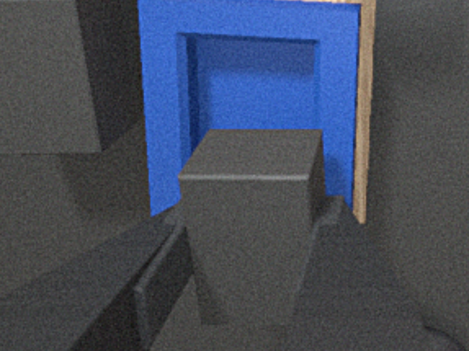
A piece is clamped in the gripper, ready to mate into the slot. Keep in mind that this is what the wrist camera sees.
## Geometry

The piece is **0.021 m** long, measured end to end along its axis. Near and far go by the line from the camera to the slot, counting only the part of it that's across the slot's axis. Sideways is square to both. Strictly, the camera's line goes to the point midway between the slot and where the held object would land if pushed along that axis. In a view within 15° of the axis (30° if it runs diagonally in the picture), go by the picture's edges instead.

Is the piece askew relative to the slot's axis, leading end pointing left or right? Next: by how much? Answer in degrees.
2 degrees left

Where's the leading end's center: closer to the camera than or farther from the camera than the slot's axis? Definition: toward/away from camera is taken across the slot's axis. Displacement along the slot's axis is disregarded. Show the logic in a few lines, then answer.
Leading end at (273, 197), slot at (249, 127)
Gap along the axis ≈ 4.7 mm
Pushed straight in, it lands at (277, 188)
Its miss has a component of 42.5 px farther from the camera
Scale that way ≈ 3.44 px/mm
Offset = 42.5 / 3.44 = 12.4 mm
So: farther

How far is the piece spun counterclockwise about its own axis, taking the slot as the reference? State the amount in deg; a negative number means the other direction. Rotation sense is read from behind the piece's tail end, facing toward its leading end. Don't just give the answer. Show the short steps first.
Across its leading end, its midline runs from (221, 197) to (324, 198)
Matched to the slot, that would run from (221, 195) to (324, 200)
So it's rolled about 3° counterclockwise
So: 3

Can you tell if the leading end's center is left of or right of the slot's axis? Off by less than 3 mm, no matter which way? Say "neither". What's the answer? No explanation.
right

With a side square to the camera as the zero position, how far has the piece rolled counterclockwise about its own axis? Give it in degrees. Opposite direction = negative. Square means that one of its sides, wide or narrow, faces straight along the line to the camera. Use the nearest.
22

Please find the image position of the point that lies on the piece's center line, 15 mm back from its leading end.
(258, 236)

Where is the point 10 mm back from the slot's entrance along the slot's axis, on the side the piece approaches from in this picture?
(238, 144)

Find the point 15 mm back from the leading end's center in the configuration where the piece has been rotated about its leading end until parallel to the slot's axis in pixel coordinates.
(258, 231)

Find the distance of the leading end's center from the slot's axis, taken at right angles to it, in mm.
18.7
